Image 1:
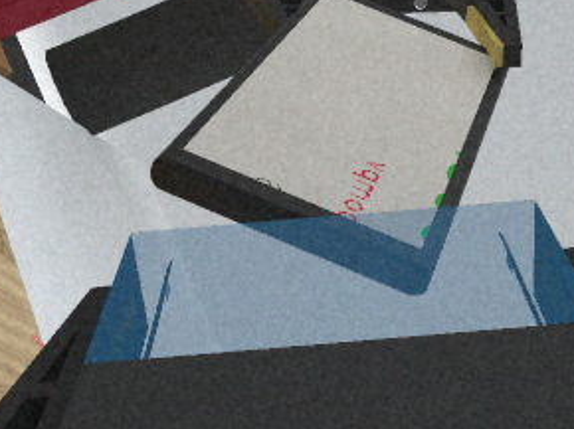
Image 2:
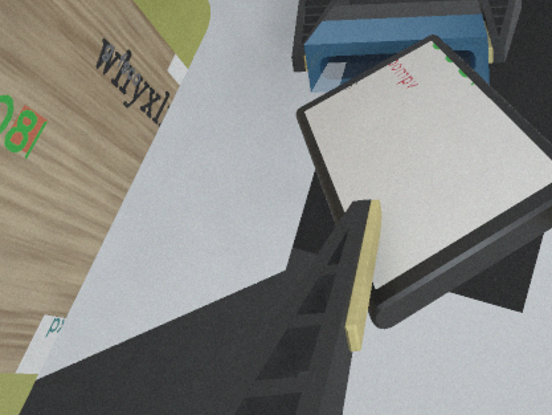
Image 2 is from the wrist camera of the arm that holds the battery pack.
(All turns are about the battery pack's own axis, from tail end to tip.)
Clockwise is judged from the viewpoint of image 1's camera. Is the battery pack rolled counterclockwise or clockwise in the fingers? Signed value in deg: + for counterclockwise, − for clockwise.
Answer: -18
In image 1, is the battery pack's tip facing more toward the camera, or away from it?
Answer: toward
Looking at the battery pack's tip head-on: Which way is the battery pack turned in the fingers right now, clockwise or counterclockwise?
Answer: clockwise
